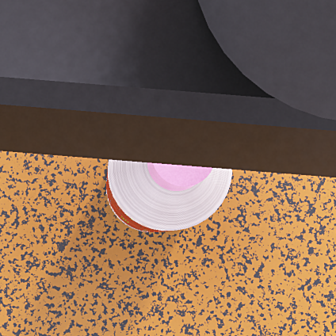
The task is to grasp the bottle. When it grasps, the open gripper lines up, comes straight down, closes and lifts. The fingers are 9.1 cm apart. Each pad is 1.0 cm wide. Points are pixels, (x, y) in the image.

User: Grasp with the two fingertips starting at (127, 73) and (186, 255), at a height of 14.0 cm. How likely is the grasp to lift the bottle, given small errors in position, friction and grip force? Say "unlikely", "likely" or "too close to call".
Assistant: too close to call
